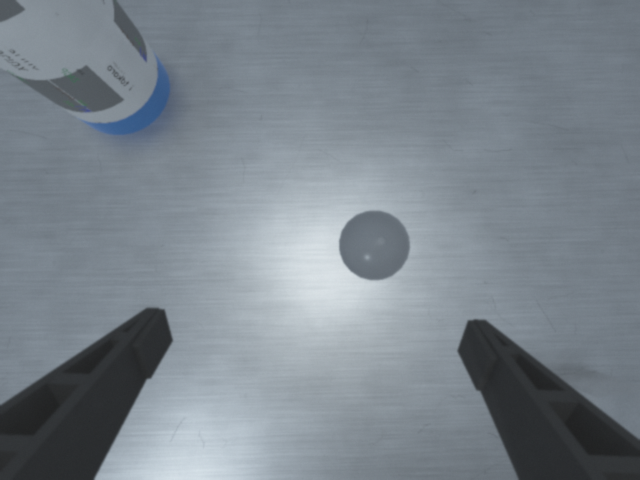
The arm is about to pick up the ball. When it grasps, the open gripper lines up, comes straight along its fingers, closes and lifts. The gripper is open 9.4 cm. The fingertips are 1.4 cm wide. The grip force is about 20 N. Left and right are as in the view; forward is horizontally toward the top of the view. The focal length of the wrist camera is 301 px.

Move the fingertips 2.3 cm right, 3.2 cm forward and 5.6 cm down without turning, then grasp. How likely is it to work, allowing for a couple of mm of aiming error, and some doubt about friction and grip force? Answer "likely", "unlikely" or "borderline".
borderline

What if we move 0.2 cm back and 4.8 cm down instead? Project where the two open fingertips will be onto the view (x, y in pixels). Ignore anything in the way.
[218, 313] and [414, 320]

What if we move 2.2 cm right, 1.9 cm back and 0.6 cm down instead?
[239, 381] and [520, 391]

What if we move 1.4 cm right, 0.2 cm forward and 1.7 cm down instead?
[229, 312] and [476, 321]
